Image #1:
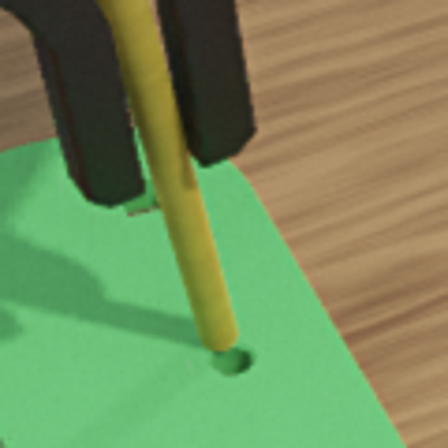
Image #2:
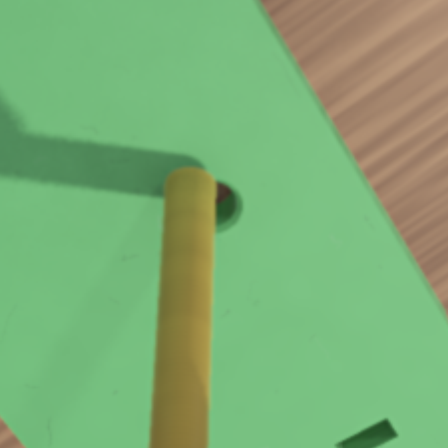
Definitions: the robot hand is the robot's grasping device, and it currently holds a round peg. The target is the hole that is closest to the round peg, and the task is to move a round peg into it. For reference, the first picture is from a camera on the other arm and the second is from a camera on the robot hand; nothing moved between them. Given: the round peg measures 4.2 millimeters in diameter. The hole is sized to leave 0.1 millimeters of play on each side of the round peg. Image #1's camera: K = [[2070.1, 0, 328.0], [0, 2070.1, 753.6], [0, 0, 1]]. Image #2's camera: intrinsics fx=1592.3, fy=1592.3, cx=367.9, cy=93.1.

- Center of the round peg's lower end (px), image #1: (218, 334)
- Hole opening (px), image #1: (231, 358)
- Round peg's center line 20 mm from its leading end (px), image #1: (184, 215)
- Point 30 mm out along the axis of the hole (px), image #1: (221, 111)
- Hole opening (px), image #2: (210, 207)
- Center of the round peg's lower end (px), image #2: (190, 185)
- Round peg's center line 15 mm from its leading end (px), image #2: (183, 327)
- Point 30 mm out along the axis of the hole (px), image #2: (242, 435)
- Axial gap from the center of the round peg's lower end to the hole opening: 0.7 mm
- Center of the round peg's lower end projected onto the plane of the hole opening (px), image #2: (189, 180)
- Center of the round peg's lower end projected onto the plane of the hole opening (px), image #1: (219, 340)

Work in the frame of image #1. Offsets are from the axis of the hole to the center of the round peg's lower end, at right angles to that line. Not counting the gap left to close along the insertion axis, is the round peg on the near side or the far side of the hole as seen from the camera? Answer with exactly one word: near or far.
far

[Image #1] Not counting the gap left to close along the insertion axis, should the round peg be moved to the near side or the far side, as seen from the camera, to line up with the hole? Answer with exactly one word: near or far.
near

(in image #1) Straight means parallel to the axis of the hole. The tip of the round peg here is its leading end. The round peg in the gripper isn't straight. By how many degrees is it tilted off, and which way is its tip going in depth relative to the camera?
14°, tip away from the camera

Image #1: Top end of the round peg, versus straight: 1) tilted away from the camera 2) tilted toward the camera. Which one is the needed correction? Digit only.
1

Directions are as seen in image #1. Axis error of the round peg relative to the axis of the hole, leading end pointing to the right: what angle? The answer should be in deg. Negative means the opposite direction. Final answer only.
8
